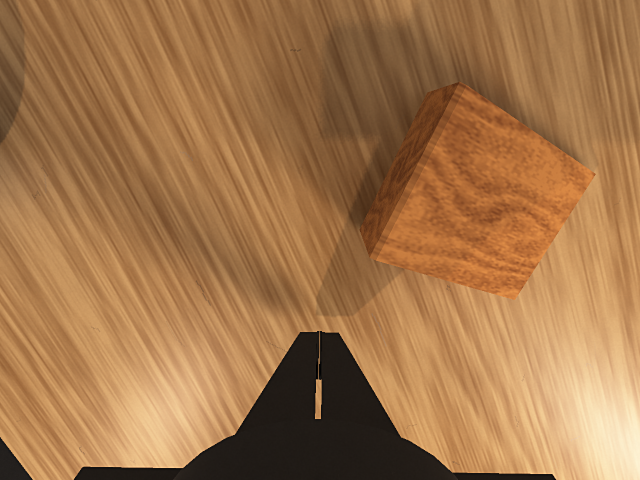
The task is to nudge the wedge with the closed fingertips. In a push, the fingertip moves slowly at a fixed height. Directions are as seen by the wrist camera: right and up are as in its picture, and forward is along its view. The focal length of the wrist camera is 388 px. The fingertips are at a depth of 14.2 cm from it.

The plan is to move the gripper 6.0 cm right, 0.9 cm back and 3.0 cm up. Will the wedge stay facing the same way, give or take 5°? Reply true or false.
false

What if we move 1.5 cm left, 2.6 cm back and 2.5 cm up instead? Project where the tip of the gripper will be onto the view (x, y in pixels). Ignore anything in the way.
(268, 277)

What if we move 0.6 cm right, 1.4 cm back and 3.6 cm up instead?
(338, 240)

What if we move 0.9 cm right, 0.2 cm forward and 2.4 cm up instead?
(344, 273)

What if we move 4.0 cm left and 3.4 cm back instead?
(177, 370)
